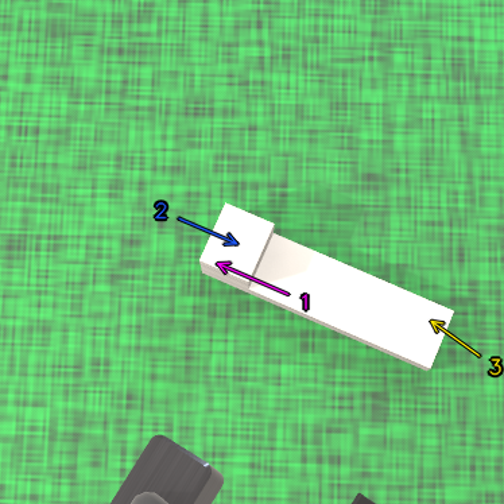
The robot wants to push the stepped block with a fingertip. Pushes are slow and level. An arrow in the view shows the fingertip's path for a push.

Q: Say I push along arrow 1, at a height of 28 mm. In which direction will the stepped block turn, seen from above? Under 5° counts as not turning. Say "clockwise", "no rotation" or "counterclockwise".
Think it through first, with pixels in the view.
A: The push goes from (288, 294) to (217, 263).
In the view, it goes mostly left.
The center of mass is at (303, 279).
The push's line passes below the center of mass.
Pushing left, below the center of mass, turns it clockwise.
Answer: clockwise
